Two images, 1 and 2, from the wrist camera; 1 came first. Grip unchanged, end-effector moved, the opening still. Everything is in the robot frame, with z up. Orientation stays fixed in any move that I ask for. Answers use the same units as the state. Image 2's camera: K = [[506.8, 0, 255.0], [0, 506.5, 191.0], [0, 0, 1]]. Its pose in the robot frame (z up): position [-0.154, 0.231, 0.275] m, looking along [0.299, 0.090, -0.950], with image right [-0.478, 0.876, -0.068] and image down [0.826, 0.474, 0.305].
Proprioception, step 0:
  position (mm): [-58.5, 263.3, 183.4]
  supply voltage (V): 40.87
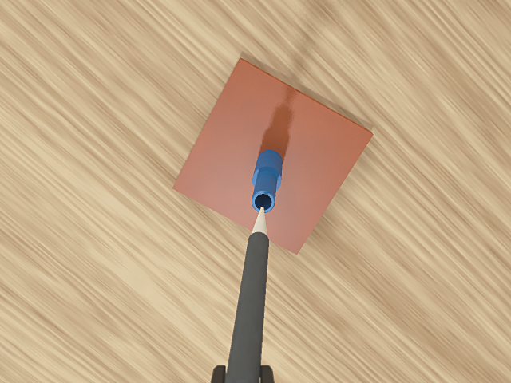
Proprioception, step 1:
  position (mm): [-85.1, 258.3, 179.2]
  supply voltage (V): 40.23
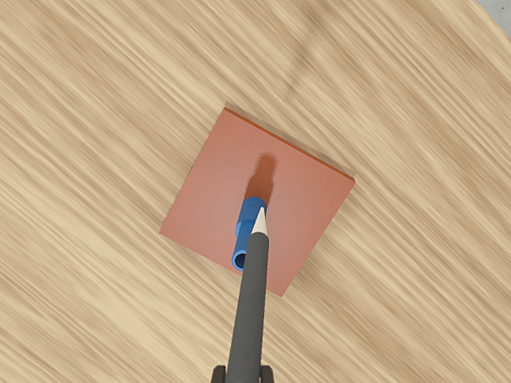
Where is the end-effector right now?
[-85.1, 258.3, 179.2]

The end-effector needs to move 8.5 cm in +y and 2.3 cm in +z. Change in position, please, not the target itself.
[0.0, 85.0, 23.0]
